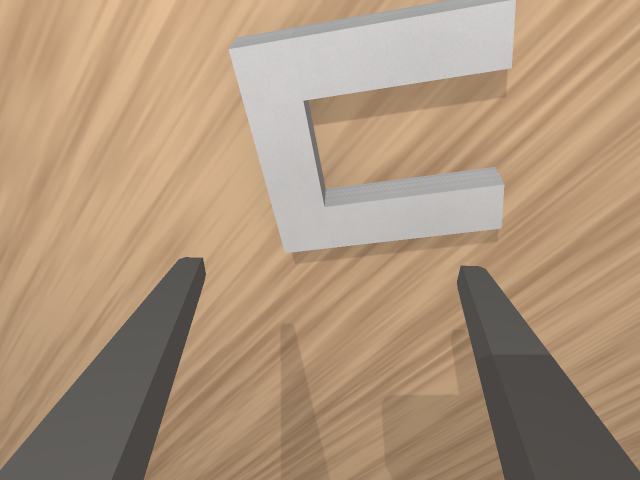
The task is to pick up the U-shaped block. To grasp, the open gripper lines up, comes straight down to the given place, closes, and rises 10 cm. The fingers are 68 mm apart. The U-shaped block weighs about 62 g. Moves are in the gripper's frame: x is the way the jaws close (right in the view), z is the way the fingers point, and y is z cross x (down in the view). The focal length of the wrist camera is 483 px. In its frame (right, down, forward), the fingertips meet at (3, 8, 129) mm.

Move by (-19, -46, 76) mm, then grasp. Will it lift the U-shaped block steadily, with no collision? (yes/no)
no
